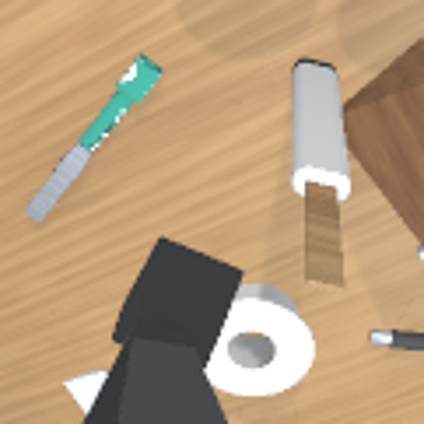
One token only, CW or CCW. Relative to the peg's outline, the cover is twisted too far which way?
CW

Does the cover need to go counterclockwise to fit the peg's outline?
Yes

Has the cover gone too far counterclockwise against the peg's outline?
No

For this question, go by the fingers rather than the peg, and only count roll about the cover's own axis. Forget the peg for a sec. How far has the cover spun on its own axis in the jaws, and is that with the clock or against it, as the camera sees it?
8 degrees with the clock

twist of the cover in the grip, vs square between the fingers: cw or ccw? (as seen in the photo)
cw

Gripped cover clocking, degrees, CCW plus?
-8°

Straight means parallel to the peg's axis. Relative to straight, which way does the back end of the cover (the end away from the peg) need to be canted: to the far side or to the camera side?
Camera side

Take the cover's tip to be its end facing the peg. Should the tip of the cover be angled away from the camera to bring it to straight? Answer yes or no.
yes

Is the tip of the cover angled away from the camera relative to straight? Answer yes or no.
no

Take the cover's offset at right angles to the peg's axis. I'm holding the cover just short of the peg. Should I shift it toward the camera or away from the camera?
I should shift it away from the camera.

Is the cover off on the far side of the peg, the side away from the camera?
No

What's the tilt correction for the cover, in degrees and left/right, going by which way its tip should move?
9° left

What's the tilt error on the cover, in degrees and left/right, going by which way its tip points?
9° right

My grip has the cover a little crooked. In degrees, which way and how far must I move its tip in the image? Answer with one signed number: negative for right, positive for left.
9°

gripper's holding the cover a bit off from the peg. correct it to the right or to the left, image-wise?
to the right

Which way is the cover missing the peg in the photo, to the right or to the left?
It's missing it to the left.
